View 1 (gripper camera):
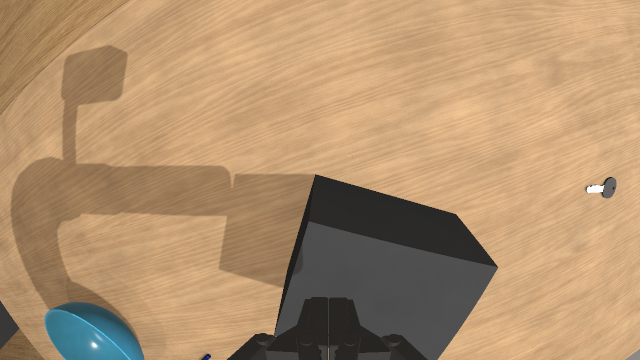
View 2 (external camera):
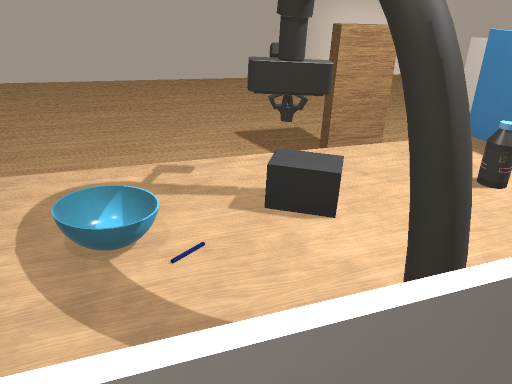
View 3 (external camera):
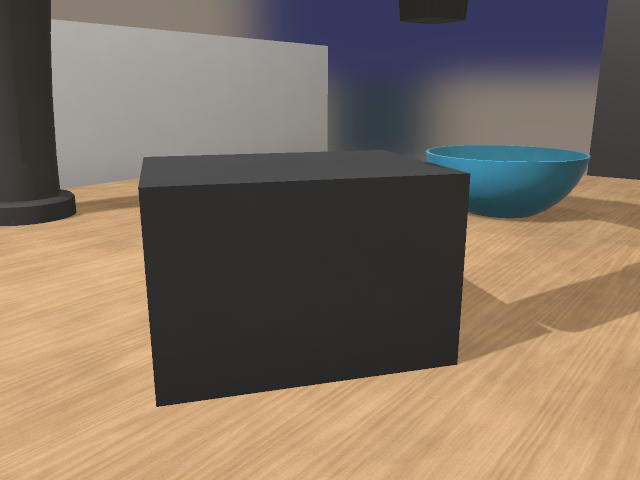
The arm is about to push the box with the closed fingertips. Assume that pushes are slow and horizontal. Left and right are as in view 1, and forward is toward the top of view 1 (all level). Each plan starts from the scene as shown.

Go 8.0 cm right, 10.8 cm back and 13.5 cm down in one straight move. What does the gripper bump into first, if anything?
The box

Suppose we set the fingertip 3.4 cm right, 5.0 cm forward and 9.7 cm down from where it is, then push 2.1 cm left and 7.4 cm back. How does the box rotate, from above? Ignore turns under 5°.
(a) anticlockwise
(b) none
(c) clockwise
a

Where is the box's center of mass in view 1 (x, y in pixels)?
(377, 271)
